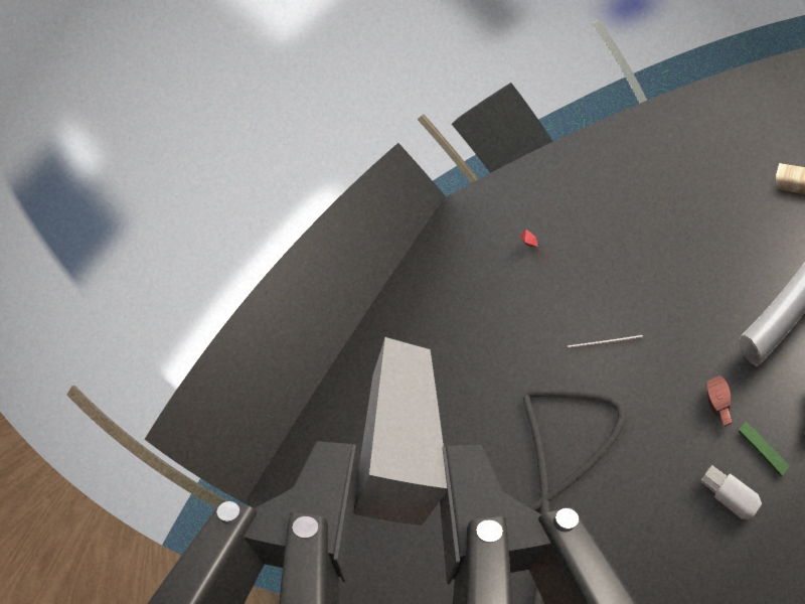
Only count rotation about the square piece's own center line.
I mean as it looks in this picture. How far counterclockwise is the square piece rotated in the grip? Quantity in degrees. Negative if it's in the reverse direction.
-16.1
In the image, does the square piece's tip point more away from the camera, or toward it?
Away
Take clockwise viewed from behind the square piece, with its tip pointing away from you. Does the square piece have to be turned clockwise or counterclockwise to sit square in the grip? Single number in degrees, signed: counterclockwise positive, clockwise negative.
16.1
